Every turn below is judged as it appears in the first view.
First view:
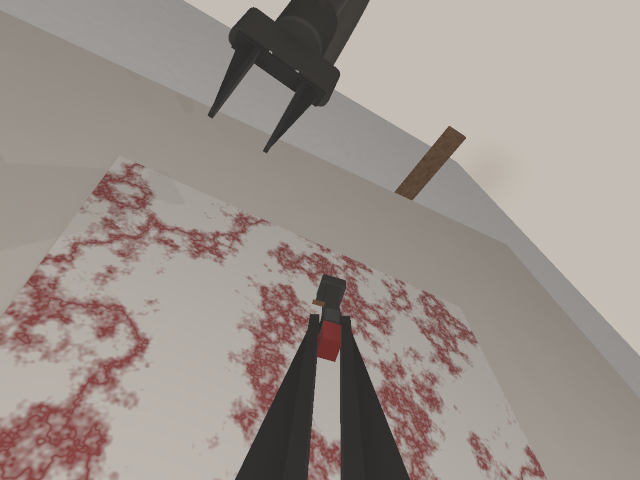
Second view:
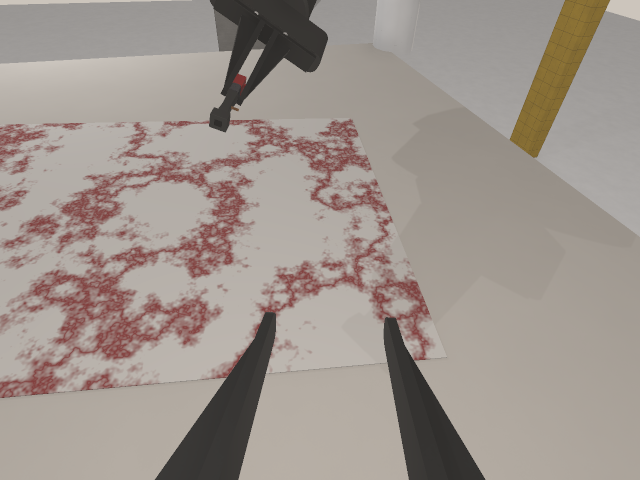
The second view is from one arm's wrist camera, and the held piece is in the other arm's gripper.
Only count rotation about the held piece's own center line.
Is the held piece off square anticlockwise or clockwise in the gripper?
Clockwise
